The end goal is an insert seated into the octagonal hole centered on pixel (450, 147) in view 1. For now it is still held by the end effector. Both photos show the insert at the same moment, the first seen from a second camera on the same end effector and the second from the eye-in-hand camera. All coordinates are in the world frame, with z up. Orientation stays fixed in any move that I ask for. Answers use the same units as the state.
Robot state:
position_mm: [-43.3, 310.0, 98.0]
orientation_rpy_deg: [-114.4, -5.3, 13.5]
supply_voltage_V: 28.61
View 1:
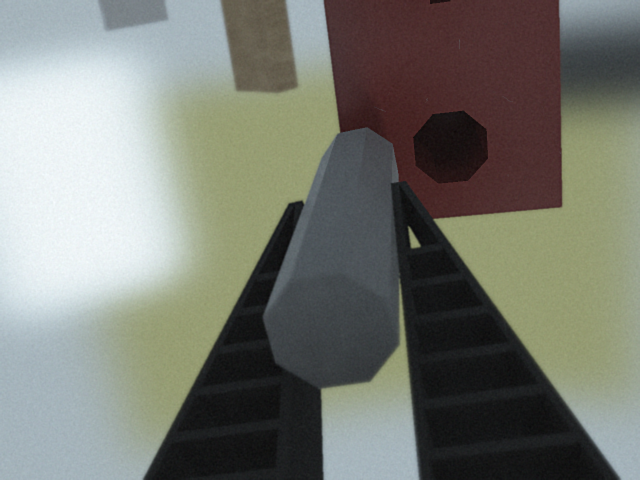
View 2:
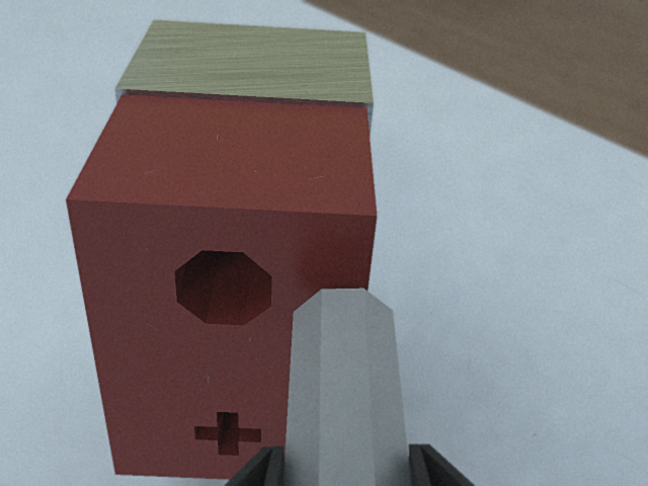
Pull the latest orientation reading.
[-114.4, -5.3, 13.5]
